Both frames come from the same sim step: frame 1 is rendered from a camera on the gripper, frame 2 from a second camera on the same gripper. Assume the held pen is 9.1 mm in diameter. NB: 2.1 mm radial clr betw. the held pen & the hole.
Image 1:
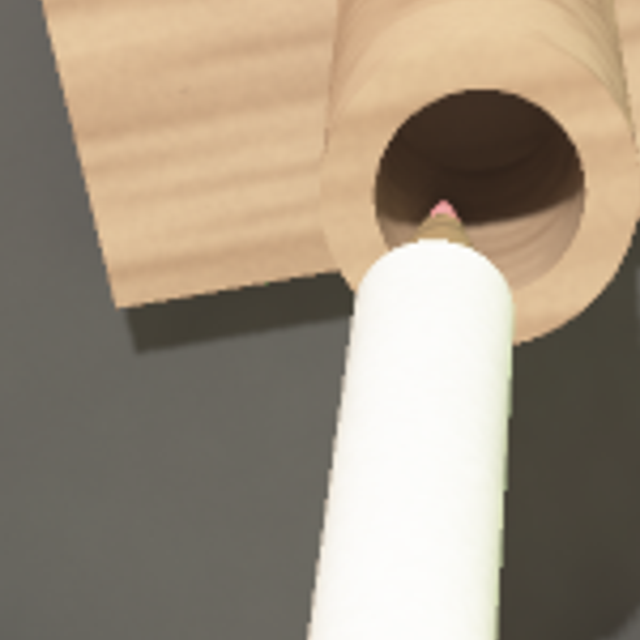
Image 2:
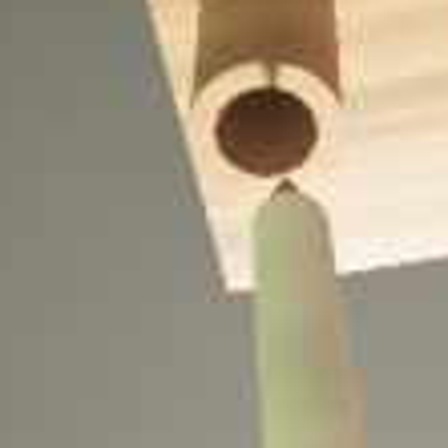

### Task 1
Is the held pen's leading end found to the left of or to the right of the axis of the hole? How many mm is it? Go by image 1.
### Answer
left, 2.2 mm

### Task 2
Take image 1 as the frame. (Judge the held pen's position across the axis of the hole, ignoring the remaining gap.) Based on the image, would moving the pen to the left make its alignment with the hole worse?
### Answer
Yes

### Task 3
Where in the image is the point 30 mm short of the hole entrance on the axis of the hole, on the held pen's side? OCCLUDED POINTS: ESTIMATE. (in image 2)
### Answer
[265, 268]

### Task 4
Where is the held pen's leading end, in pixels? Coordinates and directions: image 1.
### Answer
[444, 209]

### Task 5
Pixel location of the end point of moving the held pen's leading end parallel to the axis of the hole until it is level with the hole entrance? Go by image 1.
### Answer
[444, 163]

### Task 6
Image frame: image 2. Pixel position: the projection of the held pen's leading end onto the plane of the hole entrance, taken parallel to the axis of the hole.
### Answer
[284, 146]

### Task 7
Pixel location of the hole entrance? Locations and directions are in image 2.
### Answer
[266, 132]

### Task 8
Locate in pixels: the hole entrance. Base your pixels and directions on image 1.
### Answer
[479, 195]

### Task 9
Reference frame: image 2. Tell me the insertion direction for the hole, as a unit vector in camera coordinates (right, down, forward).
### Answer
[0.04, -0.54, 0.84]

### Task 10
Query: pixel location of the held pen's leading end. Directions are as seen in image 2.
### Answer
[284, 178]

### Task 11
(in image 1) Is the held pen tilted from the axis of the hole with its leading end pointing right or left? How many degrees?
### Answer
right, 2.7 degrees

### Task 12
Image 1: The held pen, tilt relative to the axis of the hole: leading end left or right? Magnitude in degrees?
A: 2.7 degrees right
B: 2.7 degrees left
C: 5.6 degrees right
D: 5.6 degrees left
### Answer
A

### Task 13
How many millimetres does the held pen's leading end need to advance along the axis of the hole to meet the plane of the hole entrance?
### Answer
8.0 mm

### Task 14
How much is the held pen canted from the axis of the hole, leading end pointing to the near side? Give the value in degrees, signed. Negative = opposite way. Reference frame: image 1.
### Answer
6.2

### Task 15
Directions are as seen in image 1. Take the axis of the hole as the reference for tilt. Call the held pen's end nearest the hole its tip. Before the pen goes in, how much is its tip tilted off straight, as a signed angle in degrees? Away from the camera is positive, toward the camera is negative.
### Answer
-6.2°

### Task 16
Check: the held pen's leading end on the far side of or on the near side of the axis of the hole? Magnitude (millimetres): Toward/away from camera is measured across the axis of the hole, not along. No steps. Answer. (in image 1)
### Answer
near side, 2.1 mm

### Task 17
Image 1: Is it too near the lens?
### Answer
Yes

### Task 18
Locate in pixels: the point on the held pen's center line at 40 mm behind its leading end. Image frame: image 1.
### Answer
[407, 584]

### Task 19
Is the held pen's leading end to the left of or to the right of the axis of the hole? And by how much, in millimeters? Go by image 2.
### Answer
right, 2.3 mm

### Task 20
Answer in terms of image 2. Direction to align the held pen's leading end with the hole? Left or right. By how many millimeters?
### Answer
left, 2.3 mm
